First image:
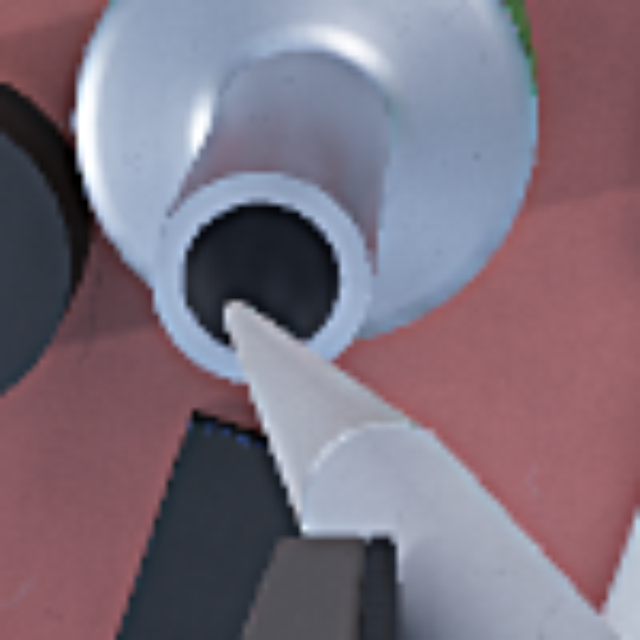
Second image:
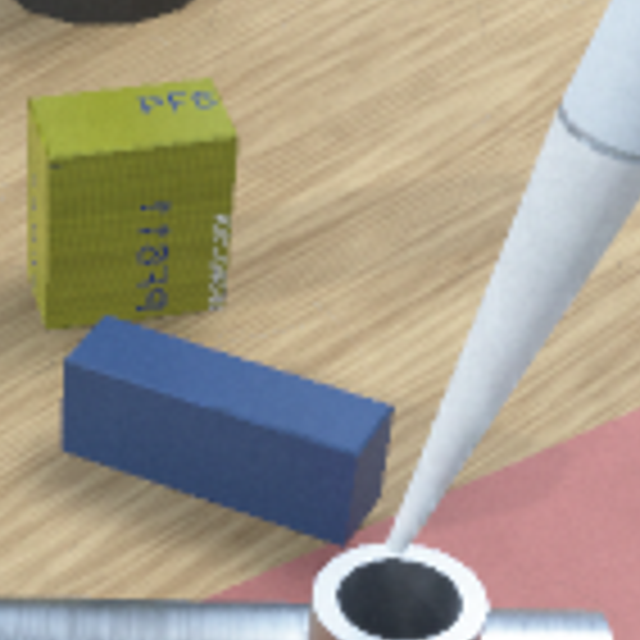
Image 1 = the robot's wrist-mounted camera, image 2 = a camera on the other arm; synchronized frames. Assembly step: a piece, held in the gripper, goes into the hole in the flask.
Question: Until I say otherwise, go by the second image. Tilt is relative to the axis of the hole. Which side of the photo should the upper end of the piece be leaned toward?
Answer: The left.
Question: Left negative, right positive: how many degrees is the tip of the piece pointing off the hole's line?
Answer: -15.7°
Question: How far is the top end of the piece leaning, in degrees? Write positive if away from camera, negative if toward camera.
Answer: +6.2°
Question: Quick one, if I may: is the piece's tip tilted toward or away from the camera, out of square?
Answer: Toward
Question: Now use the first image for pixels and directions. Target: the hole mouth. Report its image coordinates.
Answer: (260, 279)
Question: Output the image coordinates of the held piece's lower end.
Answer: (235, 313)
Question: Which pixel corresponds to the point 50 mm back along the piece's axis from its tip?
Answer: (381, 501)
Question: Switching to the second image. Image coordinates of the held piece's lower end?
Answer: (395, 548)
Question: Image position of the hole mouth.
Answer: (399, 599)
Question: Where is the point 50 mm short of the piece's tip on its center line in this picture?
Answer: (611, 134)
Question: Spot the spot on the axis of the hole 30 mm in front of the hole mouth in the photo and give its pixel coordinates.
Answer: (437, 375)
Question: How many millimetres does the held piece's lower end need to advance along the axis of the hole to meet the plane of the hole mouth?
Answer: 8 mm
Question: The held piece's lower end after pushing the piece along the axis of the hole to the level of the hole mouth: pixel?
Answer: (386, 602)
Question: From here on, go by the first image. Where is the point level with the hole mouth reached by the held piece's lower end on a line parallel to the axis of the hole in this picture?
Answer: (244, 286)
